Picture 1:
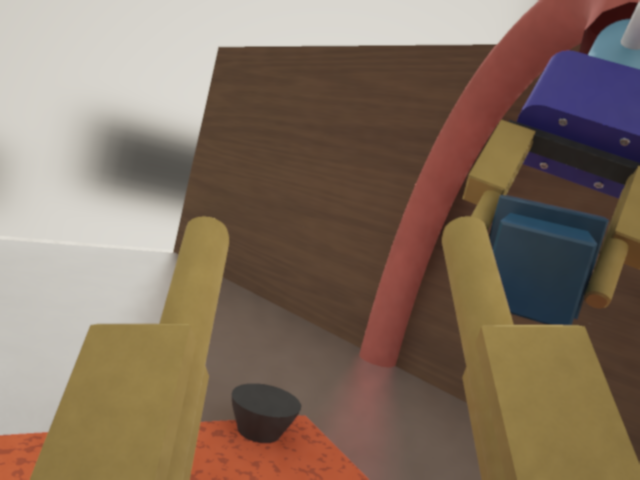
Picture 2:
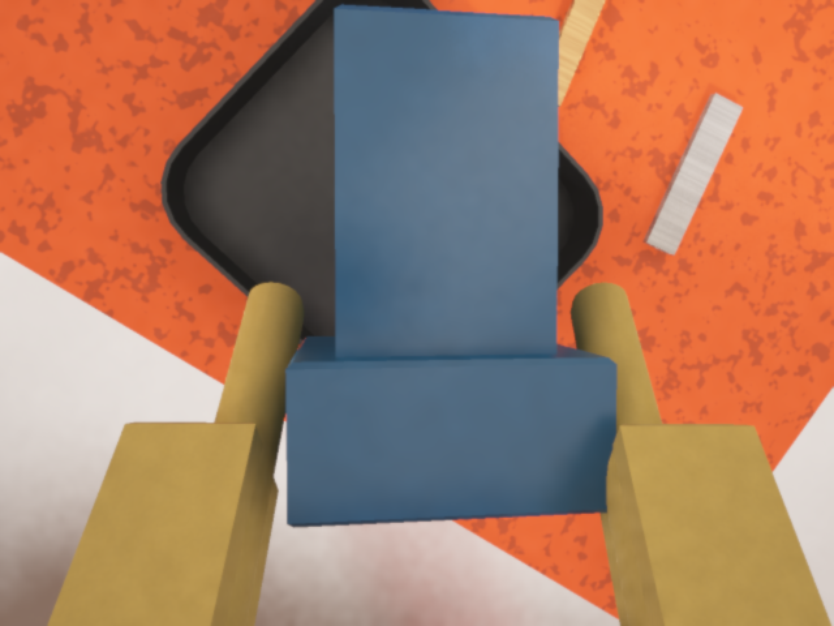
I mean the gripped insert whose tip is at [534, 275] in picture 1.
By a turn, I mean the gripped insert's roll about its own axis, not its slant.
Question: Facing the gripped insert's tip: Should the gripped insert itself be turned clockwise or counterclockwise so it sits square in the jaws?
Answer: clockwise
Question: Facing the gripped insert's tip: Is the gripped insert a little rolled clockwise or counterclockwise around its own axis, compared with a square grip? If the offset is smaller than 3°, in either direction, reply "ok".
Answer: counterclockwise
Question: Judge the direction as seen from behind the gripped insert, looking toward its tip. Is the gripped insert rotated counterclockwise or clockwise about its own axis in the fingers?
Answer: clockwise
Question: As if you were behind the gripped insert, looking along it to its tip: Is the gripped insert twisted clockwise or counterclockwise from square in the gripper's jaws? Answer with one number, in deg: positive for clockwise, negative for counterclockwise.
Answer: 9
